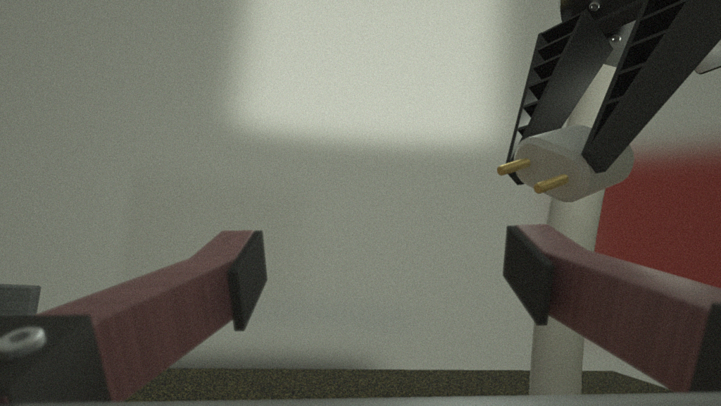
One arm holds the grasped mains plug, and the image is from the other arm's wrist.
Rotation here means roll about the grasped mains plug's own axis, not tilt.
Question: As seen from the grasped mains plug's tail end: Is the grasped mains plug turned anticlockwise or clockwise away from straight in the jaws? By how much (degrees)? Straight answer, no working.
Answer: anticlockwise, 31°
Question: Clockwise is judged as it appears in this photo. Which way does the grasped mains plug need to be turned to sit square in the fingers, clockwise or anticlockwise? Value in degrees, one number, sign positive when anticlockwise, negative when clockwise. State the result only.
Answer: +31
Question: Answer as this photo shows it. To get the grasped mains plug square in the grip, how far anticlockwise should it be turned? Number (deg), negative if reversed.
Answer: +31
